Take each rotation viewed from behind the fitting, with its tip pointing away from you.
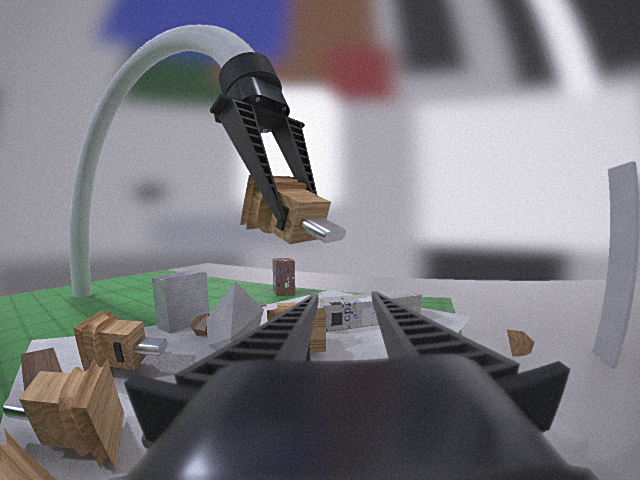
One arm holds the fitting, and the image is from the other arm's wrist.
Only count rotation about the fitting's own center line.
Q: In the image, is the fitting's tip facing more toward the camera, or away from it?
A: toward
